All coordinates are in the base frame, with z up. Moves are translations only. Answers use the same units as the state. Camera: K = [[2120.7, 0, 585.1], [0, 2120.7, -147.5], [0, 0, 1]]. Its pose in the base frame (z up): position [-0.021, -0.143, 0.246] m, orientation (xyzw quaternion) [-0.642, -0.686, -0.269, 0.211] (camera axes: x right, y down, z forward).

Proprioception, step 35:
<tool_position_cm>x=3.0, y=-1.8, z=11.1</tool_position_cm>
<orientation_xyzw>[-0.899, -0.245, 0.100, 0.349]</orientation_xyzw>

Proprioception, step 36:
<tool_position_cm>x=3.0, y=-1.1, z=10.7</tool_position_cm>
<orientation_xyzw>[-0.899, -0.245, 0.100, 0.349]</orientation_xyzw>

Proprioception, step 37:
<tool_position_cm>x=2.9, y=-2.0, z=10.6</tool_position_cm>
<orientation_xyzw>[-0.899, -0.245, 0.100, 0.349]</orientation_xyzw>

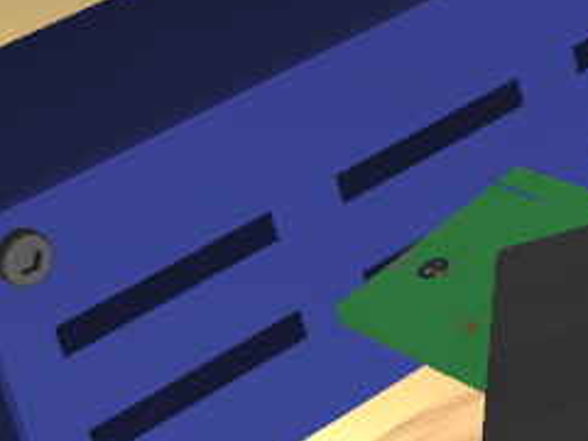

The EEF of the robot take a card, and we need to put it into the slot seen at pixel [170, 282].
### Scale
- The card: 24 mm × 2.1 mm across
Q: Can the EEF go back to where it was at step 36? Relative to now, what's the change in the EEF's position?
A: x=0.1, y=0.9, z=0.1
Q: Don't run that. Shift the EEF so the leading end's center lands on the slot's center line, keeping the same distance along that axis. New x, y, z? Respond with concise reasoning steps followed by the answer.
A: Now at x=2.9, y=-2.0, z=10.6
Move by x=0.8, y=-1.7, z=0.0
x: 2.9 + 0.8 = 3.7
y: -2.0 - 1.7 = -3.7
z: 10.6 + 0.0 = 10.6
So: x=3.7, y=-3.7, z=10.6
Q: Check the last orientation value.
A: [-0.899, -0.245, 0.100, 0.349]
